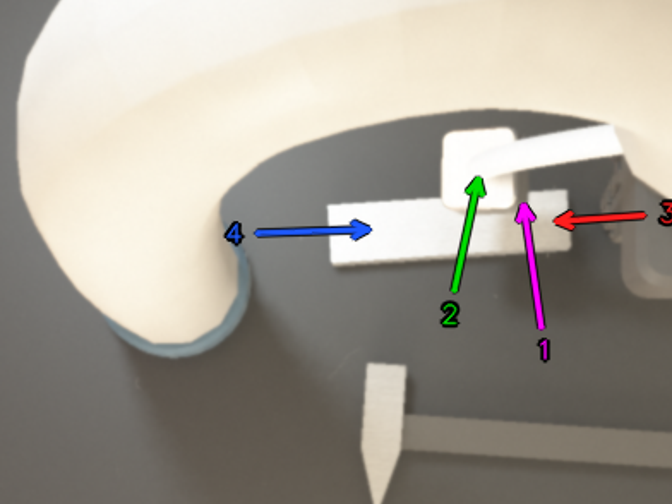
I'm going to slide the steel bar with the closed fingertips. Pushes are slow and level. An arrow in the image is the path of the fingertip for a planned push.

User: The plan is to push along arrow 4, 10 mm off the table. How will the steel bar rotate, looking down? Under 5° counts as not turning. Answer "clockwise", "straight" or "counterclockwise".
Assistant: straight
